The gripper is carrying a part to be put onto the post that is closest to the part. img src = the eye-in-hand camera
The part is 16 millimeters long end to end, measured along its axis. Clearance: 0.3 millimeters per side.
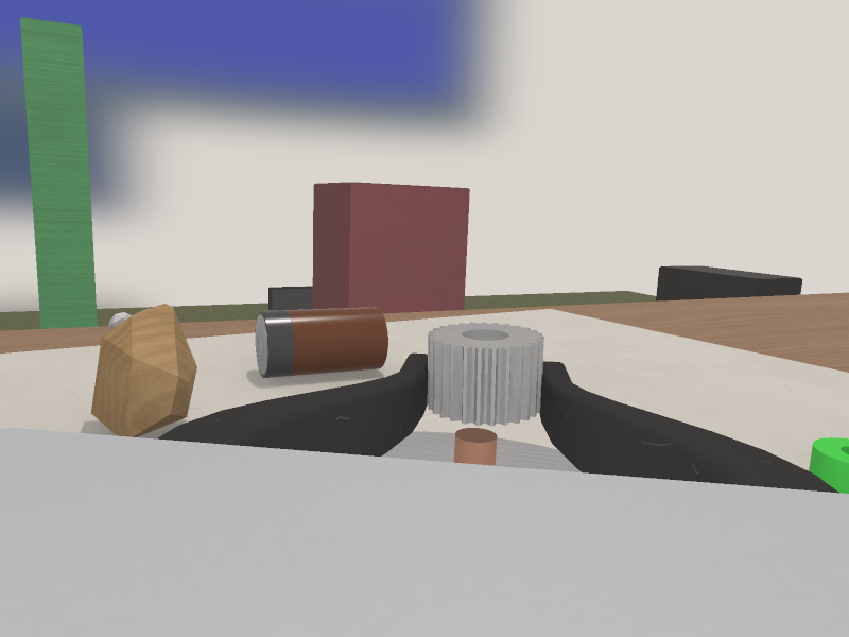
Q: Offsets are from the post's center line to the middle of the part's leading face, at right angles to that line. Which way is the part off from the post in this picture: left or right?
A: right

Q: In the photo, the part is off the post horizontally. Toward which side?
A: The right side

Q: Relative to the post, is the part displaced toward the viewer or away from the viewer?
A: Toward the viewer

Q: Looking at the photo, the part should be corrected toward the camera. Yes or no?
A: No

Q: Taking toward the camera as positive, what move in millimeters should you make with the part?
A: -2.3 mm

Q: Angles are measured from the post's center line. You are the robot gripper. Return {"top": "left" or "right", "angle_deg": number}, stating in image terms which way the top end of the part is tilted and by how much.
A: {"top": "left", "angle_deg": 1.7}

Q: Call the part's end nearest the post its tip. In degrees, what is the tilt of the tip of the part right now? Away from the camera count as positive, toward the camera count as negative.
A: +2.1°
